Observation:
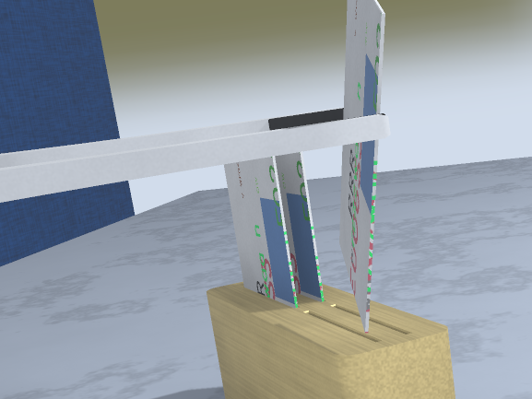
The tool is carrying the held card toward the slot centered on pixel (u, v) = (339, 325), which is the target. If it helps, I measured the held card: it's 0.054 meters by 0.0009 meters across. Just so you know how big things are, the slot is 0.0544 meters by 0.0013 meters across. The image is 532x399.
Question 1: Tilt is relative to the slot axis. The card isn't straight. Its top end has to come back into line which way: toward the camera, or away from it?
away

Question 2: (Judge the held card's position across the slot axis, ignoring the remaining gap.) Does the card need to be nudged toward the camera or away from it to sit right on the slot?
Away from it

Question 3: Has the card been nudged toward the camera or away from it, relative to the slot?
Toward it

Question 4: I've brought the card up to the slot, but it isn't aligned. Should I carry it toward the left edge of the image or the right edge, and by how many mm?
The left edge, 5.6 mm

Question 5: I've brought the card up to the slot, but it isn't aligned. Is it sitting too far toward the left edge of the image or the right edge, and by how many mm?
The right edge, 5.6 mm

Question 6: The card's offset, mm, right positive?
5.6 mm

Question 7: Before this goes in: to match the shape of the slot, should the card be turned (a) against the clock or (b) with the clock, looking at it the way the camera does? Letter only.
a

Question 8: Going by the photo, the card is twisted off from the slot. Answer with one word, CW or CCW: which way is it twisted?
CW

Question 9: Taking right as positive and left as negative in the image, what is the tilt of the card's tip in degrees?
-9°

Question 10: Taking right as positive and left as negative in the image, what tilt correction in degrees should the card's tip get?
9°
